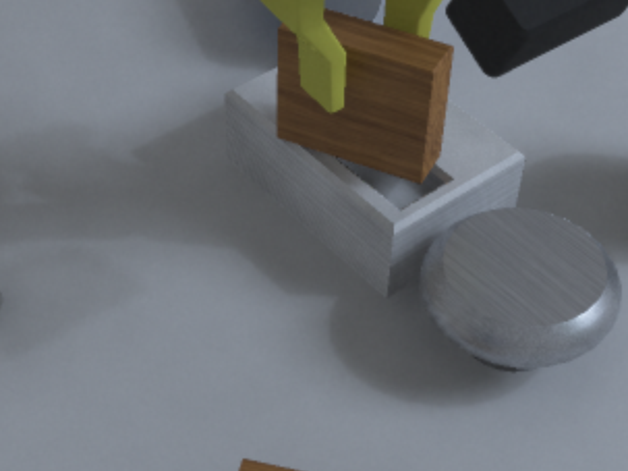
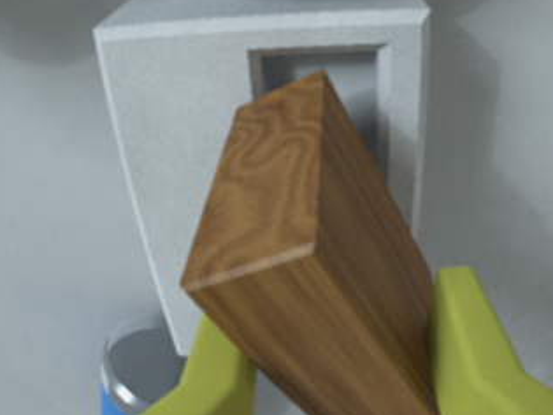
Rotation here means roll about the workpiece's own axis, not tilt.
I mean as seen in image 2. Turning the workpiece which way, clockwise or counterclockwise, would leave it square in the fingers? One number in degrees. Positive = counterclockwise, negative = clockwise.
-28
